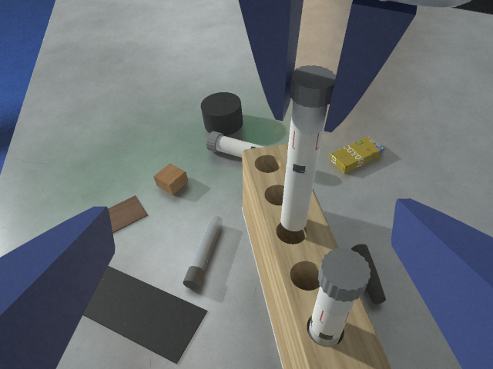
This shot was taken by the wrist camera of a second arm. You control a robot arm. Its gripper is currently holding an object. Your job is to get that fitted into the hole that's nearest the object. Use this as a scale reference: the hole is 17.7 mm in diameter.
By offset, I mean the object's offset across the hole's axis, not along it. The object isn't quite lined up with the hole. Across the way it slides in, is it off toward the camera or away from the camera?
away
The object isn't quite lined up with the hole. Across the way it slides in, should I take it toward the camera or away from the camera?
toward
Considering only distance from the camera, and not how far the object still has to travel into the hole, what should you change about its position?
Move it closer to the camera
